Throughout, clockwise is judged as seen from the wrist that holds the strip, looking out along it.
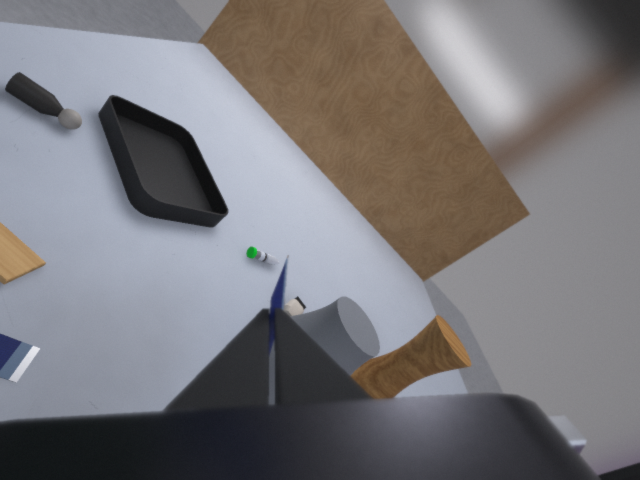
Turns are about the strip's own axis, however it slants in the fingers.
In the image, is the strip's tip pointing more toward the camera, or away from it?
Away
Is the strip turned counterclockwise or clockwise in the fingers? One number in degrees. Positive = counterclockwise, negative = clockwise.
-4
